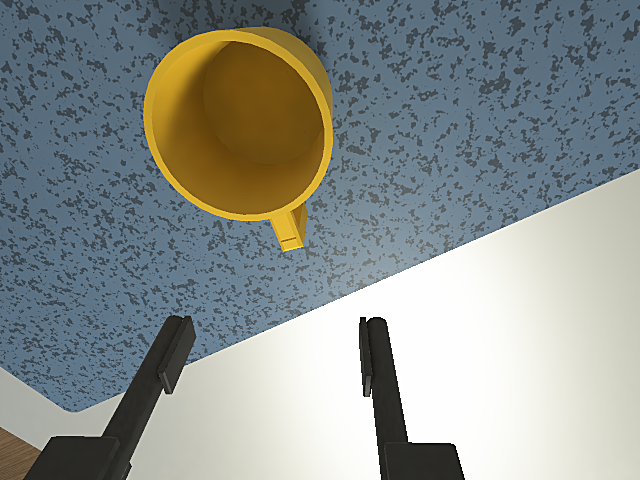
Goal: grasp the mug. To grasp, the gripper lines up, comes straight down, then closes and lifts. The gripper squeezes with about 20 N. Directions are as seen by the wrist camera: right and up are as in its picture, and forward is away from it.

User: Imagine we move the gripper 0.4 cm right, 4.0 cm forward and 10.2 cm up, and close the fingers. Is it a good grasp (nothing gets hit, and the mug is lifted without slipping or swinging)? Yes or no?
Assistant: Yes

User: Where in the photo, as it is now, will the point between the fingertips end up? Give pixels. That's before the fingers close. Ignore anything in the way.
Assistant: (293, 103)

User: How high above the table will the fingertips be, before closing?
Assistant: 4.1 cm

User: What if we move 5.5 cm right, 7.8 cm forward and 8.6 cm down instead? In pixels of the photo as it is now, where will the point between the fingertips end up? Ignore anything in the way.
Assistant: (382, 438)

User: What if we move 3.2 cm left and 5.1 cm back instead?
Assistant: (124, 373)

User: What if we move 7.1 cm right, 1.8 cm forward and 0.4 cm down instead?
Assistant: (441, 325)

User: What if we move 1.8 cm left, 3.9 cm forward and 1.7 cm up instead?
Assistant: (249, 274)
